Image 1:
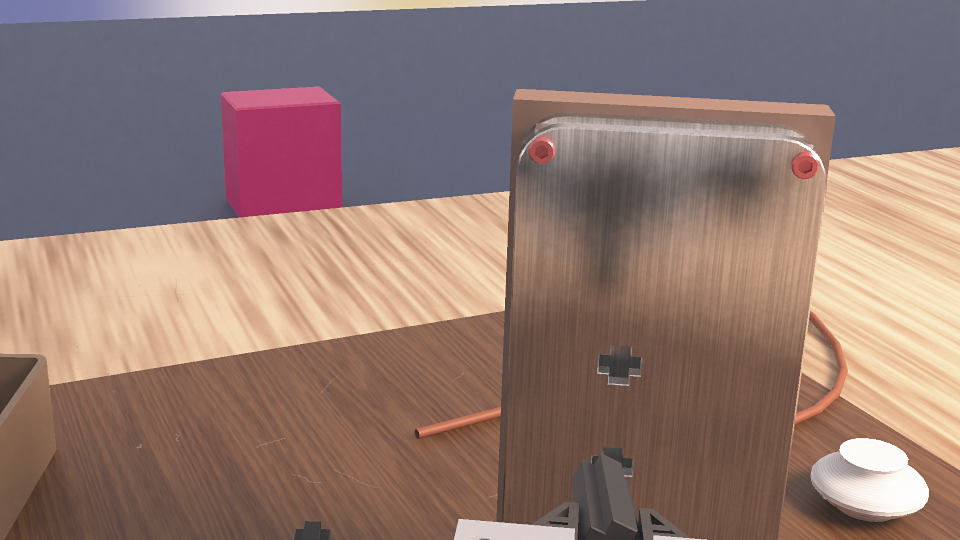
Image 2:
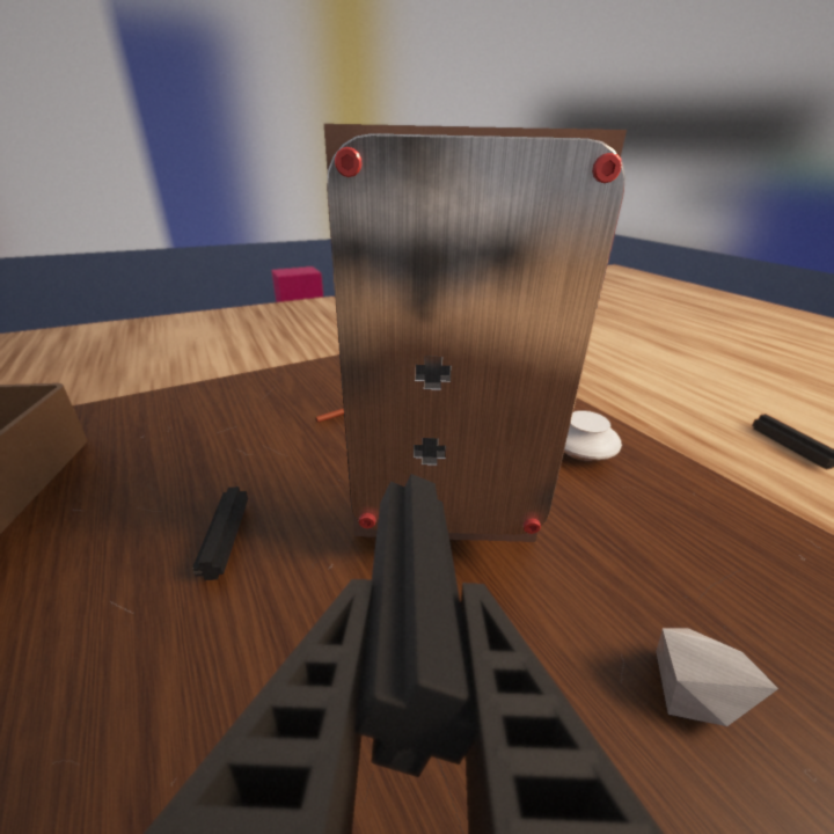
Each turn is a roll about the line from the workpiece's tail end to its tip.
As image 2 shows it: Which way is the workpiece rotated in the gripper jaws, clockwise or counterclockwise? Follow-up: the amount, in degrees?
22.8° clockwise
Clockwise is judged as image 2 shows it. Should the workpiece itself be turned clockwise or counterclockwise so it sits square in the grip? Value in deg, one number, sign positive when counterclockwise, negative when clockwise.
22.8
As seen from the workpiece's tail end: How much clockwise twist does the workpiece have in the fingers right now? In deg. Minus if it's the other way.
22.8
